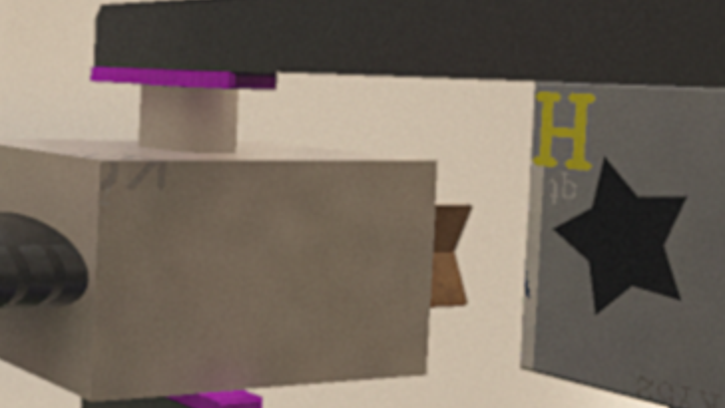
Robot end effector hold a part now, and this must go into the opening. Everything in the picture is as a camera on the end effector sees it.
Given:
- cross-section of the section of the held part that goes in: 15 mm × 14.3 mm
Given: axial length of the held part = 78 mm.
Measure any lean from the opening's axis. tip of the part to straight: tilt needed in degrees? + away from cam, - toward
+1.6°
